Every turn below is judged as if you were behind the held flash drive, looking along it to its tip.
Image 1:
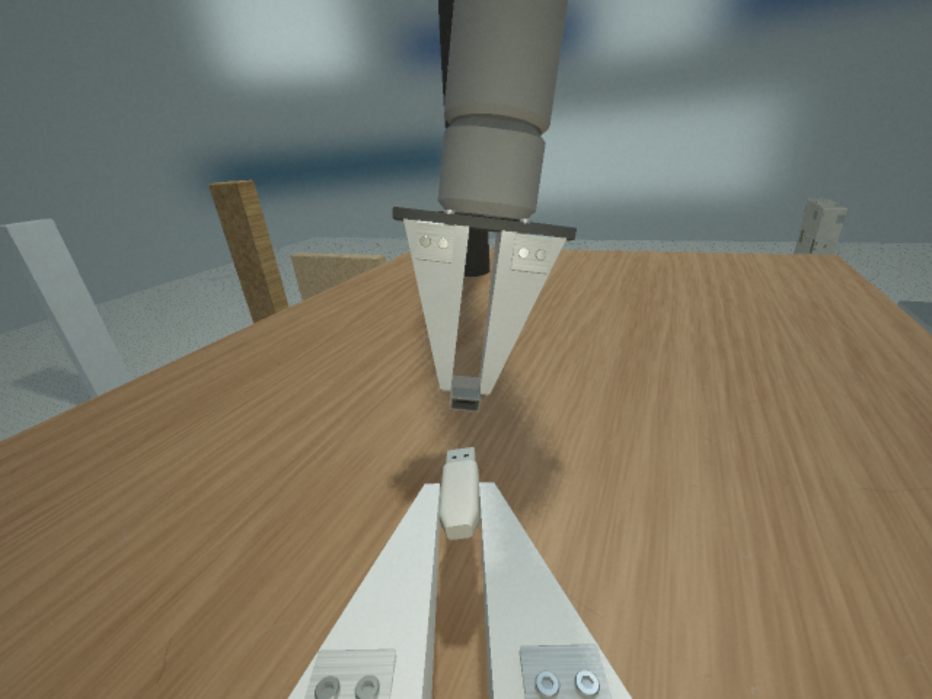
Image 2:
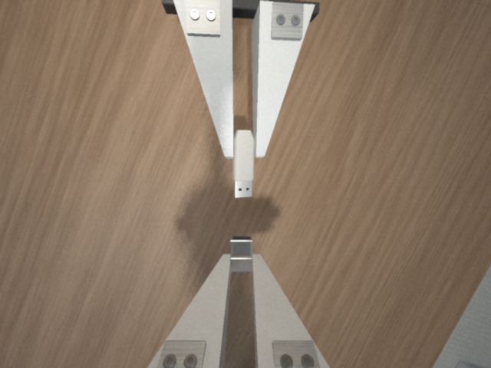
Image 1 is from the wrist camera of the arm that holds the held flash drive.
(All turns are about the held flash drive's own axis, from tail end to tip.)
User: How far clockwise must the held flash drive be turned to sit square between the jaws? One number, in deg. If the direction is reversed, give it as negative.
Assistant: 9
